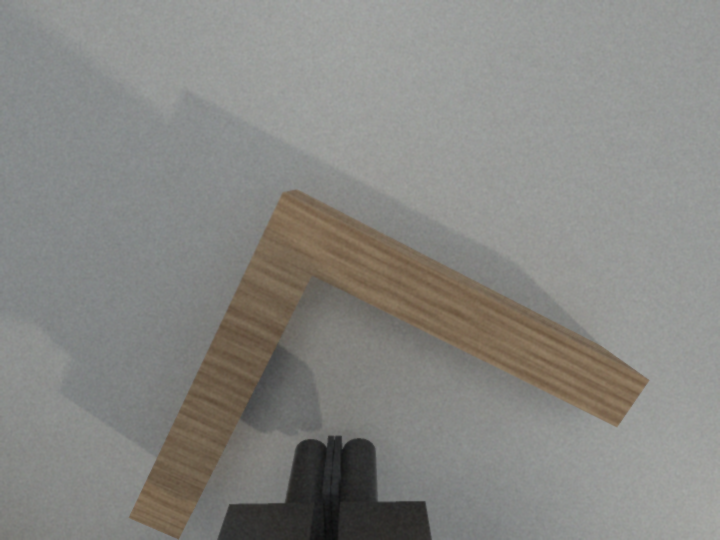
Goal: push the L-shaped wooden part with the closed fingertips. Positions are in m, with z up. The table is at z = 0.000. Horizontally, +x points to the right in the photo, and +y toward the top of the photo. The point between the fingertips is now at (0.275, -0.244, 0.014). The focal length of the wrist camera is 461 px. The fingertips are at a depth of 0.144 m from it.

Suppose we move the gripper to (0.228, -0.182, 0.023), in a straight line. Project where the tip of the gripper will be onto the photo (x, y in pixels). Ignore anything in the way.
(155, 277)

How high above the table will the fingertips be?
0.023 m

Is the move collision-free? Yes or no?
No

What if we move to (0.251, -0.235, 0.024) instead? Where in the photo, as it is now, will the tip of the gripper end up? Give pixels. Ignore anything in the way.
(252, 459)
